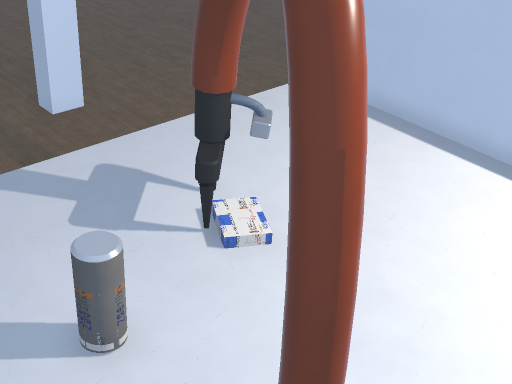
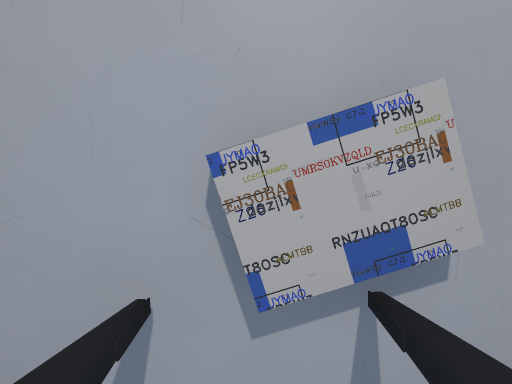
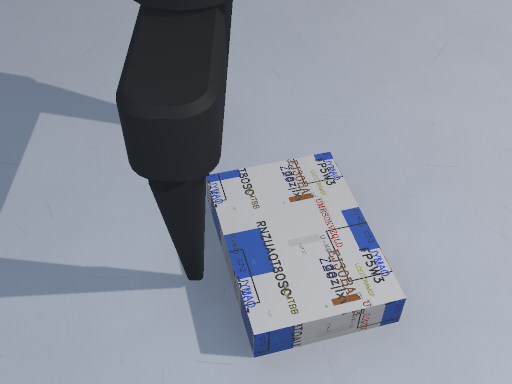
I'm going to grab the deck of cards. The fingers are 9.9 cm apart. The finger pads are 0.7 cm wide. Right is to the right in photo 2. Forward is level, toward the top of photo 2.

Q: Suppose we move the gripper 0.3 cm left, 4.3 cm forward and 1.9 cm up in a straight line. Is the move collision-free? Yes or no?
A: No
